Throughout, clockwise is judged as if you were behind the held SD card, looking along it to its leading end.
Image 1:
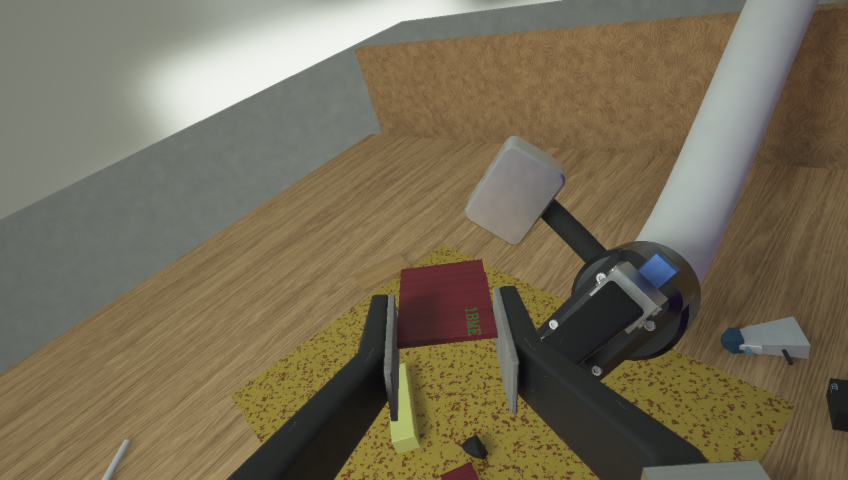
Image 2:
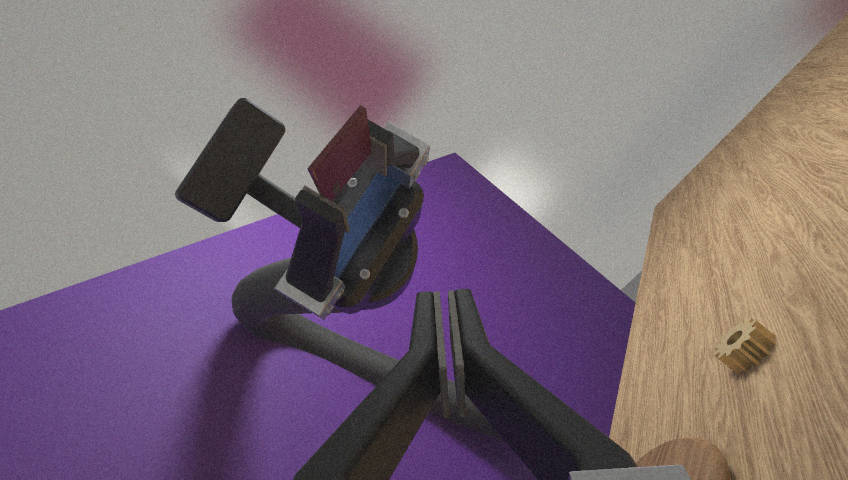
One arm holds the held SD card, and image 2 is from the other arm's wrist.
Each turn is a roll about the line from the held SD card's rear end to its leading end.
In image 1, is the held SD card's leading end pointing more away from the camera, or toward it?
away
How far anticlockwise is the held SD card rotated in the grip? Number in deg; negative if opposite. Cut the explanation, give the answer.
4.9
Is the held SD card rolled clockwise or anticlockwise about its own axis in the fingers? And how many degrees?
anticlockwise, 4.9 degrees
